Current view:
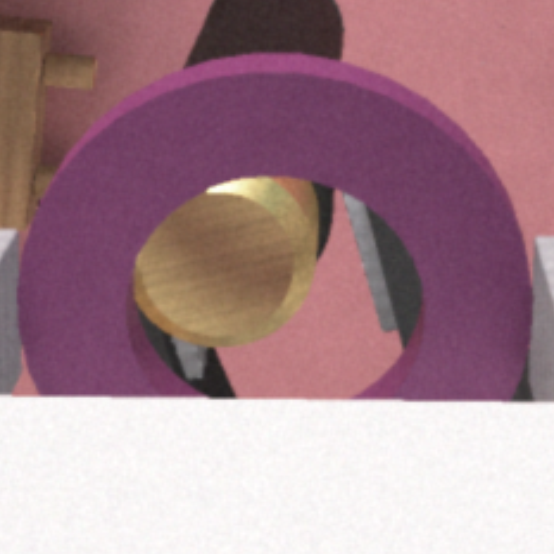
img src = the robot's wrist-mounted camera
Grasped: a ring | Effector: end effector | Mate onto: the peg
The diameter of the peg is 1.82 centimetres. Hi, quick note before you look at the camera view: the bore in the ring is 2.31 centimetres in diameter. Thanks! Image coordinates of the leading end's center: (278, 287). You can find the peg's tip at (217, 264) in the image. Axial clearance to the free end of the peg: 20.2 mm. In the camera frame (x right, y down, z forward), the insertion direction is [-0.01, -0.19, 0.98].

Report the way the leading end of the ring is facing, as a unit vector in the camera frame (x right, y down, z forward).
[-0.01, -0.29, 0.96]
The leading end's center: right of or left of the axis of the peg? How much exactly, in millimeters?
5.5 mm right
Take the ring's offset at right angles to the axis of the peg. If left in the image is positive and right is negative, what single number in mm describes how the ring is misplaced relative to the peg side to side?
-5.5 mm
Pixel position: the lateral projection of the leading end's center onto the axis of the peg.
(194, 354)
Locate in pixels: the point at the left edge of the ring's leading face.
(31, 243)
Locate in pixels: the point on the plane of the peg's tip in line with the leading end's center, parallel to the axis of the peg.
(289, 205)
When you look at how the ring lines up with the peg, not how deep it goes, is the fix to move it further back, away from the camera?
Yes
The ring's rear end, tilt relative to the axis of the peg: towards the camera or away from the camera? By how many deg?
6° away
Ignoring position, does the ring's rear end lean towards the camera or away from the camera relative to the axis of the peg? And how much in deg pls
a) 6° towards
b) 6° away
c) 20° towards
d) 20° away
b
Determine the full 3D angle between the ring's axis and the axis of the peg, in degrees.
6
